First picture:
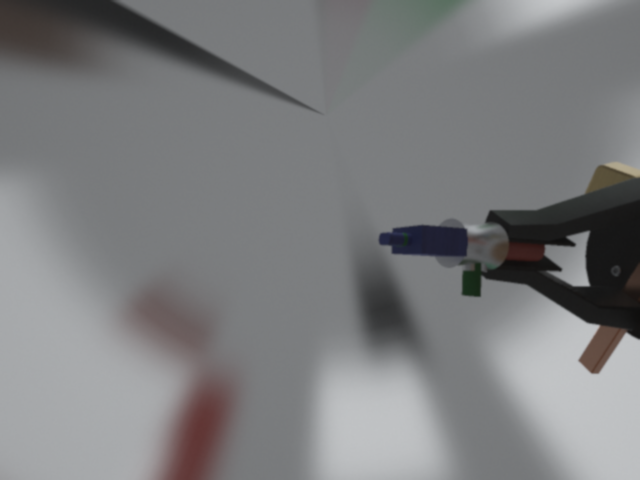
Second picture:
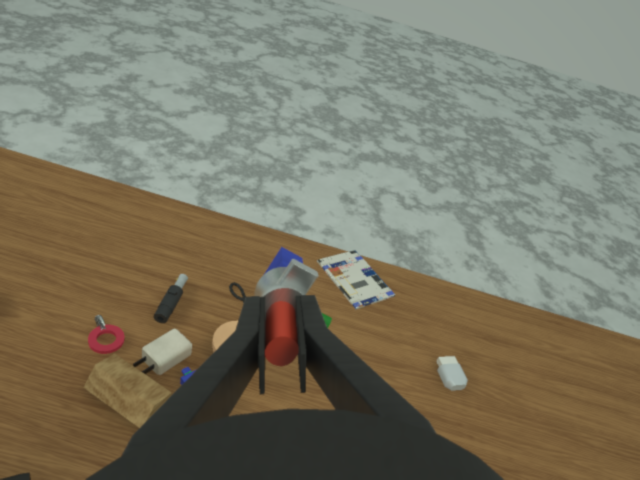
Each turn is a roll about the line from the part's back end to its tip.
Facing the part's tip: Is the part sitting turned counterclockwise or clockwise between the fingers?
Counterclockwise

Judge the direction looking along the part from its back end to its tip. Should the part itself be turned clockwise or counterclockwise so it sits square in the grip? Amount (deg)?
Counterclockwise, 31°

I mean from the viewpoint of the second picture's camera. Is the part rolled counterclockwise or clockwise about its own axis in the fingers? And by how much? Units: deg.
Clockwise, 31°

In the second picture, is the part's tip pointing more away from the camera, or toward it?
Away
